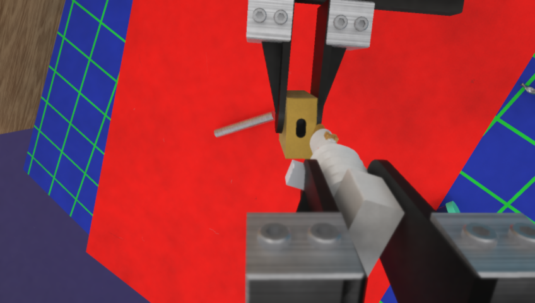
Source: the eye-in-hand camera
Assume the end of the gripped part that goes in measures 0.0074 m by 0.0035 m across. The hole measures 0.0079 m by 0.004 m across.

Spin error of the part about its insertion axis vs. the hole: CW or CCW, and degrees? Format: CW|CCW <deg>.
CW 18

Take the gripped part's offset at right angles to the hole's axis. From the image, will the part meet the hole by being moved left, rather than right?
Yes

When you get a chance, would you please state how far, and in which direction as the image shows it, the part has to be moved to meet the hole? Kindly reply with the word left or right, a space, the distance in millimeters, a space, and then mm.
left 4.8 mm

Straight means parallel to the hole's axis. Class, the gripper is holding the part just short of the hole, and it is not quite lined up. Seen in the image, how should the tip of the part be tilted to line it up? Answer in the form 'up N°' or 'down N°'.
down 10°

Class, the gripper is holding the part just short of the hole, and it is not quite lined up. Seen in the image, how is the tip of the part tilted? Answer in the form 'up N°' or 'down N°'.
up 10°

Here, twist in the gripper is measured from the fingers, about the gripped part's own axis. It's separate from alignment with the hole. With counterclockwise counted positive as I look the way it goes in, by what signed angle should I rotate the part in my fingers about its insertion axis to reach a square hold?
18°

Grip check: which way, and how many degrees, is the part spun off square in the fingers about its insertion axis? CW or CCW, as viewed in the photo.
CW 18°
